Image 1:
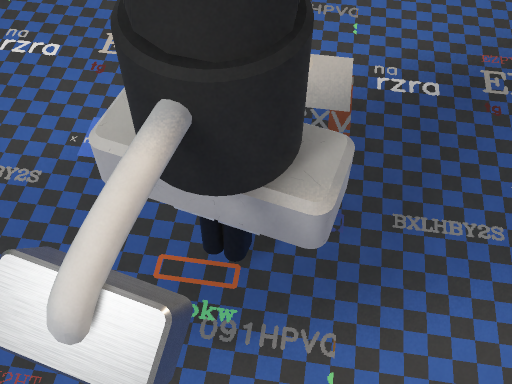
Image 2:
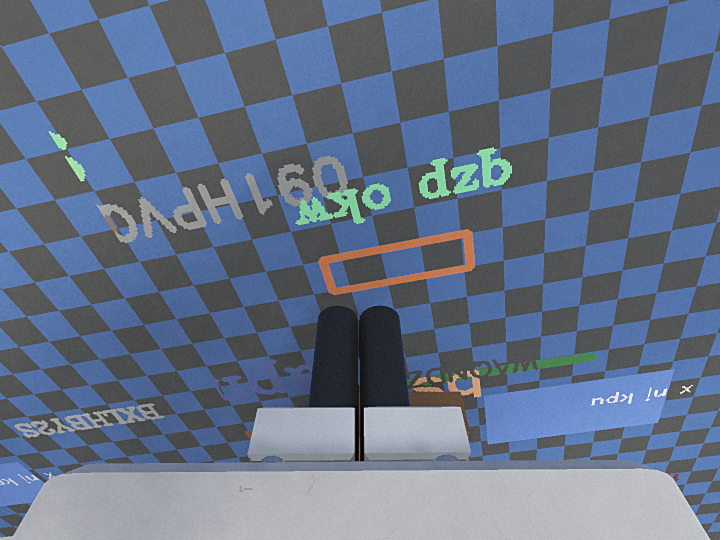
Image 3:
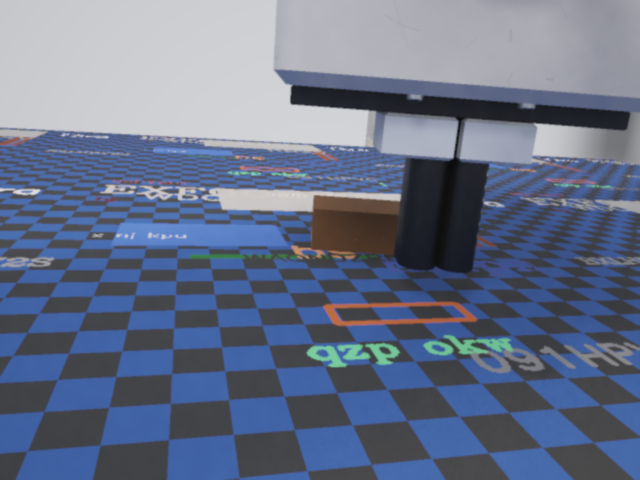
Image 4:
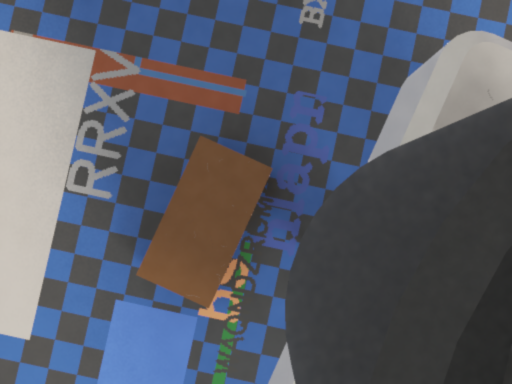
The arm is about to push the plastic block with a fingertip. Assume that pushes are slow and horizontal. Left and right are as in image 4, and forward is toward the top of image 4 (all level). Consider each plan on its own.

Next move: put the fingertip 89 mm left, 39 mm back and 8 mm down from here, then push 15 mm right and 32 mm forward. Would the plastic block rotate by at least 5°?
No

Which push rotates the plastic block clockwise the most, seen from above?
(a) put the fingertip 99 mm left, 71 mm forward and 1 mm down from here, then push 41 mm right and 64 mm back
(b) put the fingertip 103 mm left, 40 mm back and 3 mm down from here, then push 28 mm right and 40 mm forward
(a)

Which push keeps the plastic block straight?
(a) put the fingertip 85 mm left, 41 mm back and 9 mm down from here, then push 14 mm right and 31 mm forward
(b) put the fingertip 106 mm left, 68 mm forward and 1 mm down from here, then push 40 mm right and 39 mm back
(a)

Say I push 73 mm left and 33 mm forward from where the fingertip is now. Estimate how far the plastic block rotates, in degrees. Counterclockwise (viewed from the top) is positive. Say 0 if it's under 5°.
51

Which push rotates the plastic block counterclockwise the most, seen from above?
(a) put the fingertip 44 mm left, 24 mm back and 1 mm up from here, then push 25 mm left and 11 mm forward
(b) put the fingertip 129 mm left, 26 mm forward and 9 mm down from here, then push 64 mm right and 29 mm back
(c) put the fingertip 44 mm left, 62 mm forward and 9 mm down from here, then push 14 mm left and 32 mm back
(b)

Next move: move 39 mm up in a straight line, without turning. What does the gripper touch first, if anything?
Nothing

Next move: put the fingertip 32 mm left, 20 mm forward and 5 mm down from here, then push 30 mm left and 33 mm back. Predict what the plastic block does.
It slides, and turns clockwise by about 10° (seen from above).

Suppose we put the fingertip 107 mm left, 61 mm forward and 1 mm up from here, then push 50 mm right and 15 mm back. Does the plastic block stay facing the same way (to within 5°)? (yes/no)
no

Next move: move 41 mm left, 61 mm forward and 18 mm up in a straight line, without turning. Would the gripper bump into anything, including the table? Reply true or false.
false

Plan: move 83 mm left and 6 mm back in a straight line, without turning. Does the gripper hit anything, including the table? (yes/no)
yes

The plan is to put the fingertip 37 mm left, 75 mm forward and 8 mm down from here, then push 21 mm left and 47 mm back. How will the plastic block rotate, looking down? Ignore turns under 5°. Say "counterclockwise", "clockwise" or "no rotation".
no rotation

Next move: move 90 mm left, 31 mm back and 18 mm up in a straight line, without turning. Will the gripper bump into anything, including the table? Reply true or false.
false

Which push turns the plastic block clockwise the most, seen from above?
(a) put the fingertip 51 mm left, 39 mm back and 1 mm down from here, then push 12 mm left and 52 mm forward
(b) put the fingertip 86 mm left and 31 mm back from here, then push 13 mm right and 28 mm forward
(a)
